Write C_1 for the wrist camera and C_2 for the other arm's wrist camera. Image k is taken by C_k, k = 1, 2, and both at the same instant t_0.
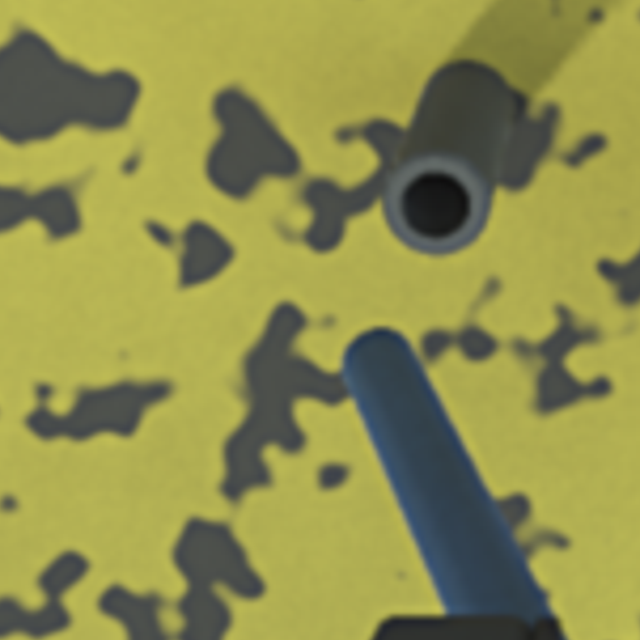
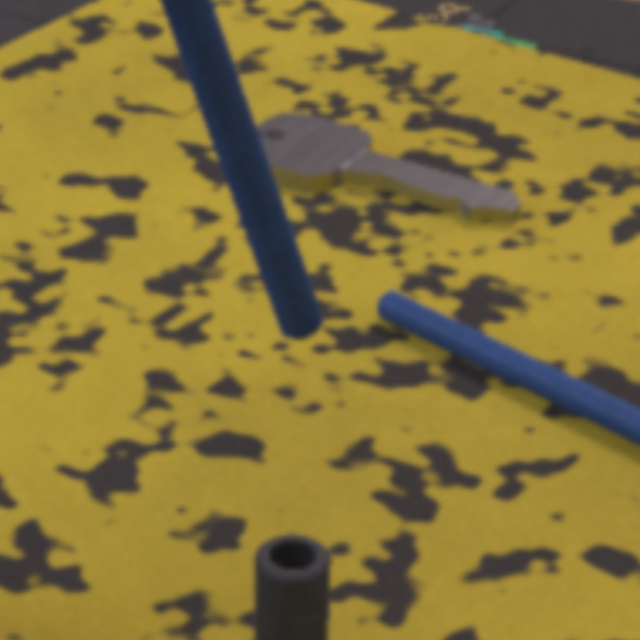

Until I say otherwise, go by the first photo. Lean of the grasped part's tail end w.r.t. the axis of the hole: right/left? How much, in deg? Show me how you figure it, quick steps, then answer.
Leading end at (376, 358)
30 mm back along its center line: (489, 594)
If it were straight, that would be at (290, 616)
The difference has a component of 183.1 px right
At about 21.38 px/mm, that's 183.1 / 21.38 = 8.6 mm
Its tail end leans asin(8.6 / 30) = 17° that way, so its leading end points left
=> 17° right

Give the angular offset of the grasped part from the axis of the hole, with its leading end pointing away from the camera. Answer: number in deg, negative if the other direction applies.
6
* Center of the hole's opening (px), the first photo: (435, 205)
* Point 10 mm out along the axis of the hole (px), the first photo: (420, 253)
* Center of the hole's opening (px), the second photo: (292, 554)
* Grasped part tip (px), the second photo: (304, 330)
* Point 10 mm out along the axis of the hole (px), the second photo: (294, 477)
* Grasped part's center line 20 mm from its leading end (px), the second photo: (245, 165)
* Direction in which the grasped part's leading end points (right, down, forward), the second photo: [0.32, 0.79, 0.53]
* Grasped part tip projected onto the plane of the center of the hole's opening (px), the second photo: (299, 554)
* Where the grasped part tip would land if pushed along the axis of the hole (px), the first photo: (426, 205)
